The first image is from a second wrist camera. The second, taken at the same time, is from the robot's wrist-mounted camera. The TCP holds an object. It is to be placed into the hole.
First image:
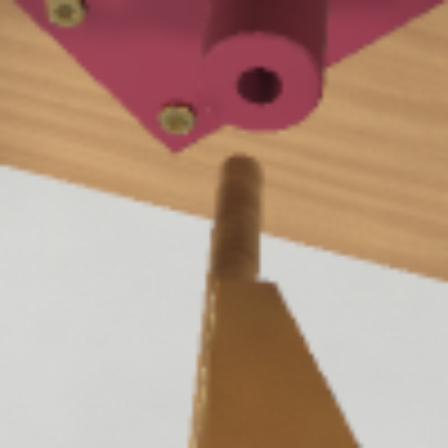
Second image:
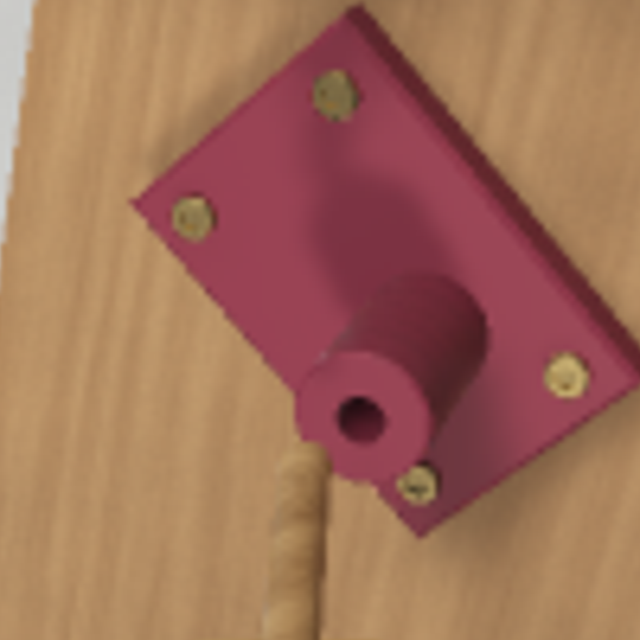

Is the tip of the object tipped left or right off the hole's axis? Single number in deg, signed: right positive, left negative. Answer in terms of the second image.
-16

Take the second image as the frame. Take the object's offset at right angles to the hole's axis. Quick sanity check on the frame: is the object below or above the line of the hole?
Above

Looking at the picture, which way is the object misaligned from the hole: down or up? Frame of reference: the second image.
Up

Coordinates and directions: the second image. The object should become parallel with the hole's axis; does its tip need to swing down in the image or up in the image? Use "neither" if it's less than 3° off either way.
neither

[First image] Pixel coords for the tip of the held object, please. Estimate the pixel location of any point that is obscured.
x=240, y=173

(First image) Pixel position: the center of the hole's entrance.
x=259, y=86

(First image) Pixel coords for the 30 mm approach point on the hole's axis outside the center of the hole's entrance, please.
x=237, y=292

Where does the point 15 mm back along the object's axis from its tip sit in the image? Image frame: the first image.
x=235, y=245

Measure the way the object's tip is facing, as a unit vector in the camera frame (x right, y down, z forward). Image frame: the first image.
[0.07, -0.53, 0.85]

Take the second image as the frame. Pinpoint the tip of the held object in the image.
x=305, y=462

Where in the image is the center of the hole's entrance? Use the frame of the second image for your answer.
x=361, y=420

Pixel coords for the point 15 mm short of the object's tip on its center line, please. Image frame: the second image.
x=299, y=542

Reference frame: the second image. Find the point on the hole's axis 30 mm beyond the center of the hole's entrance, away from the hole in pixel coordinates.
x=255, y=562

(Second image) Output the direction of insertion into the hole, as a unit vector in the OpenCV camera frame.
[0.28, -0.45, 0.85]

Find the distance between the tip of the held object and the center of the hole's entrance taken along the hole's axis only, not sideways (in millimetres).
12.2

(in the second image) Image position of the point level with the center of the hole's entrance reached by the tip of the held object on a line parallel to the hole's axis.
x=346, y=409

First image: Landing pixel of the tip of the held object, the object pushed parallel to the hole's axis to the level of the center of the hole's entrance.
x=249, y=96

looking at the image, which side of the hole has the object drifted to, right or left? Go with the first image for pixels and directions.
left
